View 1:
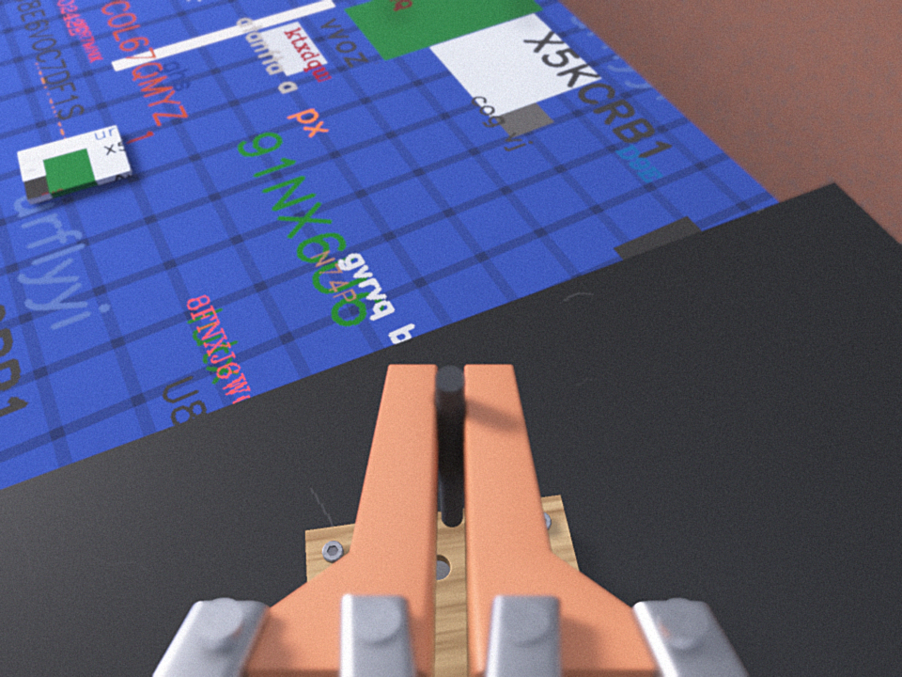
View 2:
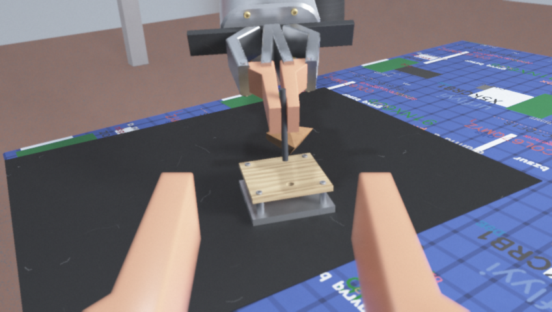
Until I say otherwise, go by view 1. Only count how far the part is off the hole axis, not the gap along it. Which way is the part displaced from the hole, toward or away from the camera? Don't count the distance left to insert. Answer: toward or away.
away
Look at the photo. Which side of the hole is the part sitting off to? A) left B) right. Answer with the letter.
B
